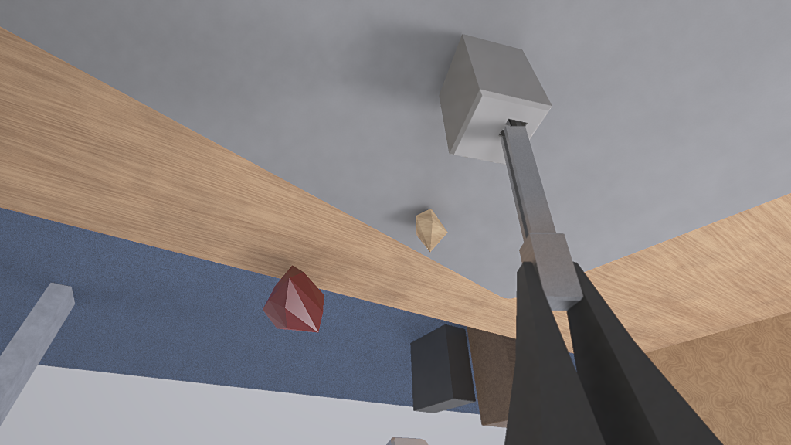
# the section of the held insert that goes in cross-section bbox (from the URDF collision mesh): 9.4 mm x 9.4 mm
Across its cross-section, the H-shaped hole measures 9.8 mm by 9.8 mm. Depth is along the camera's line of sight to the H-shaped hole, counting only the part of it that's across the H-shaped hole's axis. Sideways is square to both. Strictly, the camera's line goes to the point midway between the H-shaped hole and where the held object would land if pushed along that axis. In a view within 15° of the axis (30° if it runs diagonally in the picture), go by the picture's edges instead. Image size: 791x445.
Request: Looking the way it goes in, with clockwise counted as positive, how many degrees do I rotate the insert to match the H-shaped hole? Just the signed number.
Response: +13.9
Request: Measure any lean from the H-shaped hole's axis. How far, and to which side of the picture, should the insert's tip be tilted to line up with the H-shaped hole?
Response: 4.0° to the left
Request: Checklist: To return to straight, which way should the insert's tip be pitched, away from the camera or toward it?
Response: The tip should be pitched 4.3° away from the camera.
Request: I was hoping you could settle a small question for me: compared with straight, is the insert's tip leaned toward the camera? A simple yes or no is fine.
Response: Yes
